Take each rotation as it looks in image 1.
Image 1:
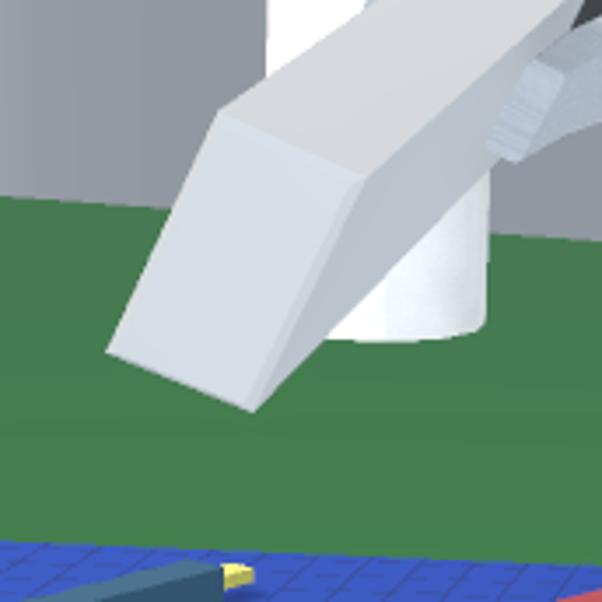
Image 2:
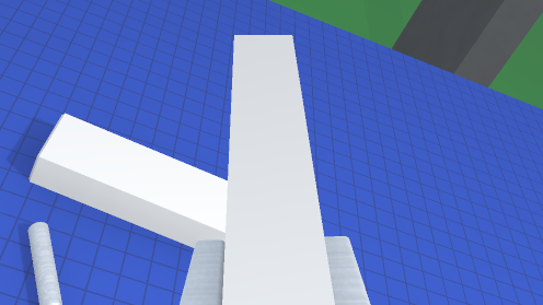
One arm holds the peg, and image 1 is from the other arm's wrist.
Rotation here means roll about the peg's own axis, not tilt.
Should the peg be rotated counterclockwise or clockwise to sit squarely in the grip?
clockwise

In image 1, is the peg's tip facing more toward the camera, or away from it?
toward
